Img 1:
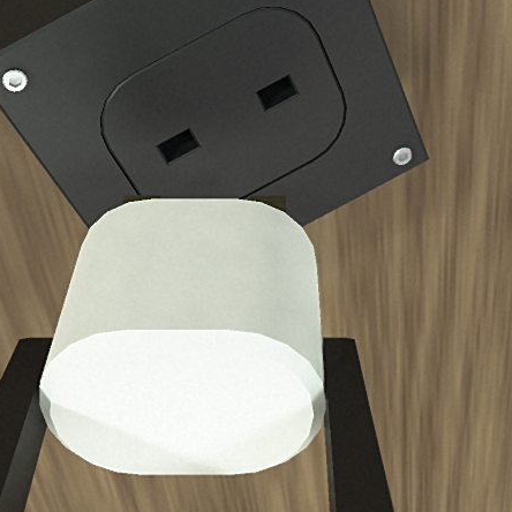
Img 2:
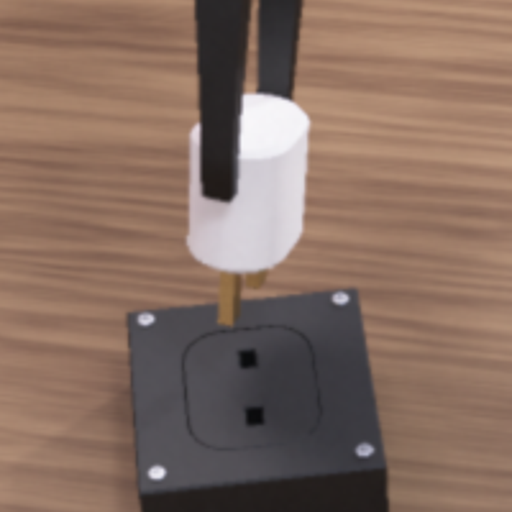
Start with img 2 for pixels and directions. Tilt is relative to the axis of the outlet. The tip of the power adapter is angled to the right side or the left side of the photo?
It is angled to the left side.
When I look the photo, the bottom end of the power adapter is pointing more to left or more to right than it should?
left
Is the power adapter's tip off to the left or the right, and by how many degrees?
The left, 8°
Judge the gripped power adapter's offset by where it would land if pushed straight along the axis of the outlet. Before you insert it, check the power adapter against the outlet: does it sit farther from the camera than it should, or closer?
Farther
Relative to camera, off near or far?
Far
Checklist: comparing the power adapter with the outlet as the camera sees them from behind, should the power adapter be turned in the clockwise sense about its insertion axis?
No
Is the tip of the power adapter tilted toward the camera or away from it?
toward
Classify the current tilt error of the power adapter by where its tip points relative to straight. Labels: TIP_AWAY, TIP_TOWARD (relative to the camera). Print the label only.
TIP_TOWARD
